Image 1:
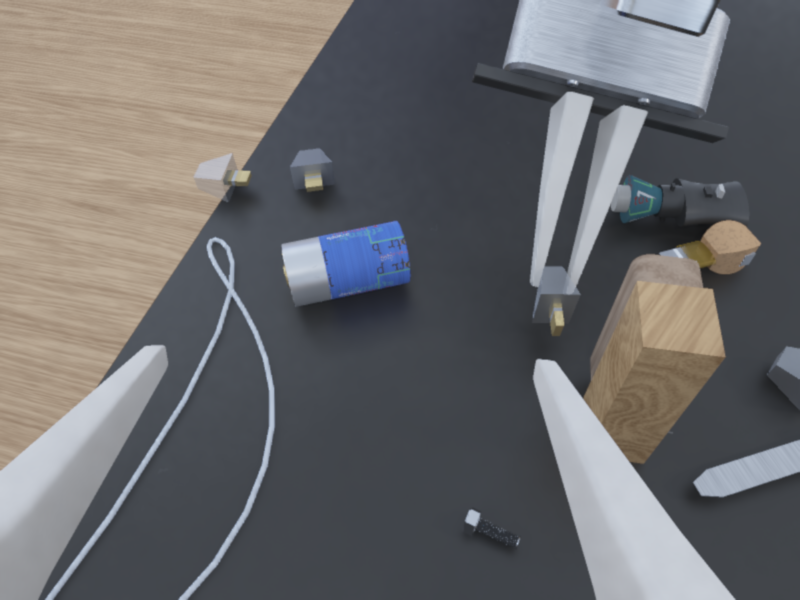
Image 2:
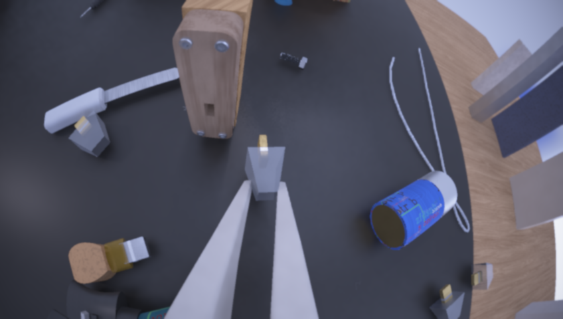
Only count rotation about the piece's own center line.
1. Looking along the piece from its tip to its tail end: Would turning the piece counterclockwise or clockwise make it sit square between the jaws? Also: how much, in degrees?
Clockwise, 10°
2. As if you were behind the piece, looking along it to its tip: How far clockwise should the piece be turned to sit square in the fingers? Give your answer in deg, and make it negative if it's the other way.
-10
